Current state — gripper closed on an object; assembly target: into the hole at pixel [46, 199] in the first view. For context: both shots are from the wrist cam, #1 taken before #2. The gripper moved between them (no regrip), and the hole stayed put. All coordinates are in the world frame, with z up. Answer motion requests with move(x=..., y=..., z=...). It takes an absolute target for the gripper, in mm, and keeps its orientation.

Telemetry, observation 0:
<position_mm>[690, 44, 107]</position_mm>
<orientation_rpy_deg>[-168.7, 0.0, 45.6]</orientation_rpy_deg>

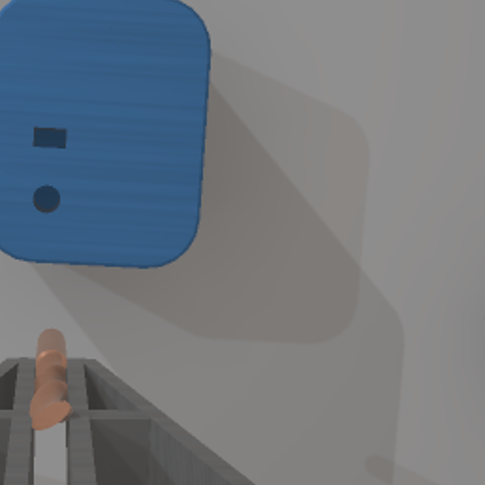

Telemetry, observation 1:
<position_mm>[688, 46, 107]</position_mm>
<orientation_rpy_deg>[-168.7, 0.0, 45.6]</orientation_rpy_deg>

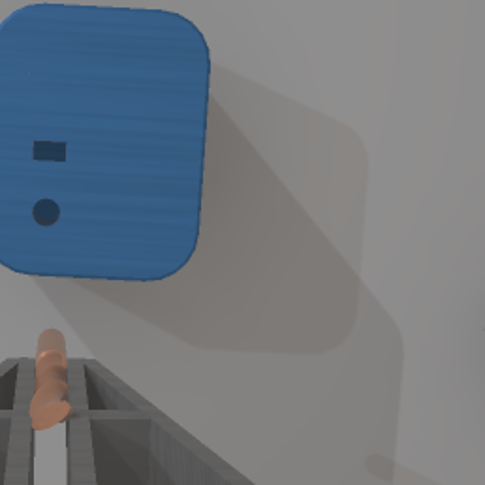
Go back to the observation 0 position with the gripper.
move(x=690, y=44, z=107)

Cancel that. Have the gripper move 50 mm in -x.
move(x=638, y=46, z=107)
